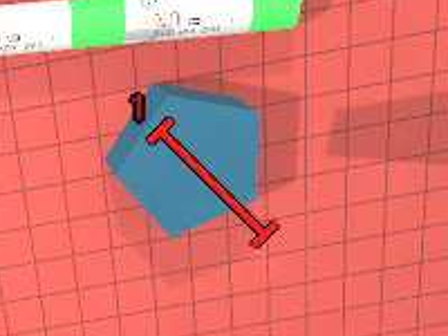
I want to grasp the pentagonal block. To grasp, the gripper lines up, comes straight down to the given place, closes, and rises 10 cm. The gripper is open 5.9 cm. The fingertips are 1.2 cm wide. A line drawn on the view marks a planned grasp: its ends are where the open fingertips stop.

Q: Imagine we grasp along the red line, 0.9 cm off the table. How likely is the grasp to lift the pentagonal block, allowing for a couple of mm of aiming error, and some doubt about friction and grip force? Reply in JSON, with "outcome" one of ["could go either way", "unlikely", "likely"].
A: {"outcome": "unlikely"}
